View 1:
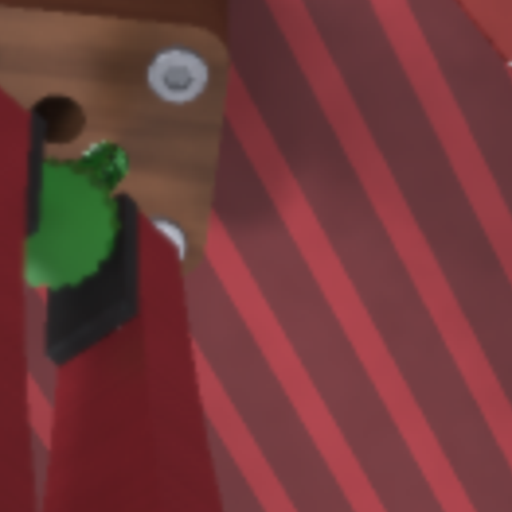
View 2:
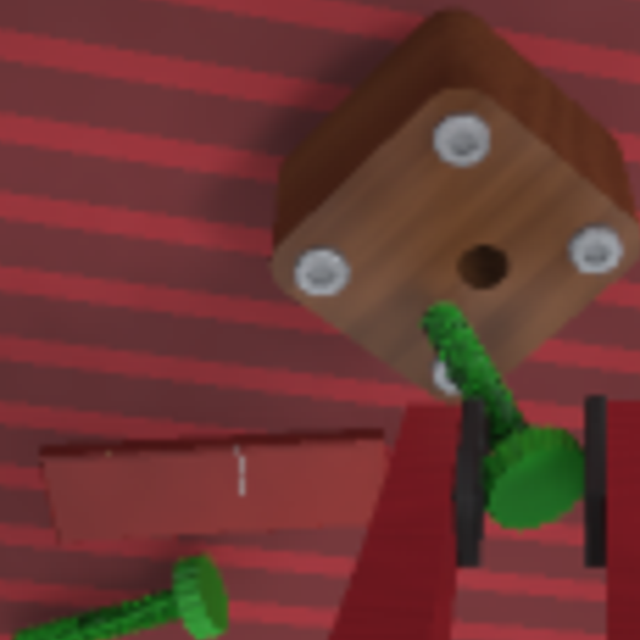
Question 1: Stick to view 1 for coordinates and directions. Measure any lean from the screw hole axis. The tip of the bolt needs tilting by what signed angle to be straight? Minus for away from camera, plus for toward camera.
+17°
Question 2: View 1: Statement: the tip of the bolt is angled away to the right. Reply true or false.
true
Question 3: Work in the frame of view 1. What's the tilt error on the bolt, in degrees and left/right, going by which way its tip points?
9° right
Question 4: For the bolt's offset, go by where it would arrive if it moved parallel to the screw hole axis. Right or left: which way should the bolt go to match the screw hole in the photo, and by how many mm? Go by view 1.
Left, 6.1 mm
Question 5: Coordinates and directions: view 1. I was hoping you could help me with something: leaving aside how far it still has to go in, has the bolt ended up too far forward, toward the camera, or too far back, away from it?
back
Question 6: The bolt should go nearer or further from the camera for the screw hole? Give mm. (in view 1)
Nearer, 1.4 mm.
